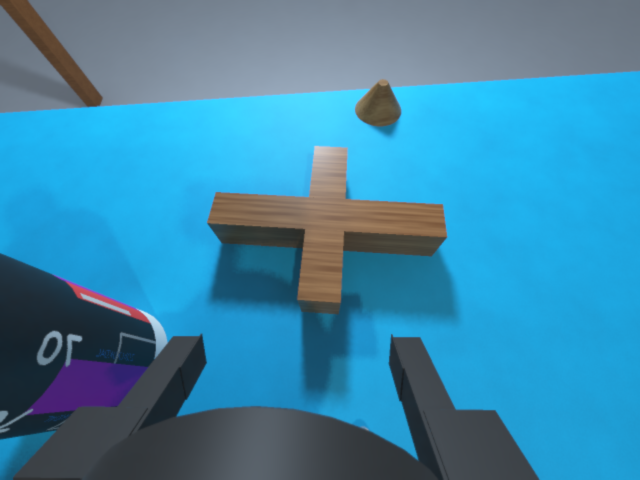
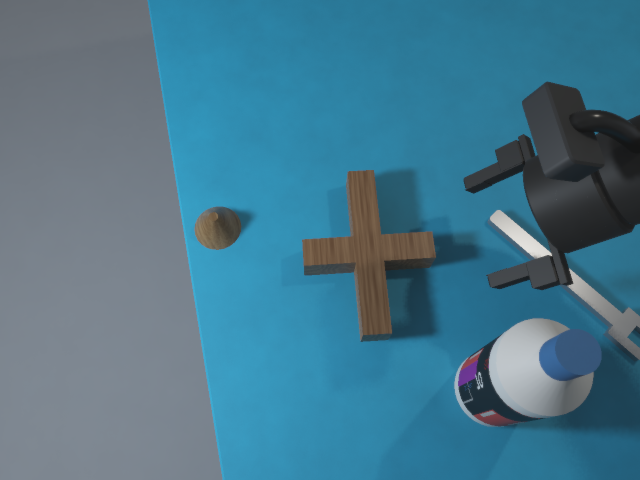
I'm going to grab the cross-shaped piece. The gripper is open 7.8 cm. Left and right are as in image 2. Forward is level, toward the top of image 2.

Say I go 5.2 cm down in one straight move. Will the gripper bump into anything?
No
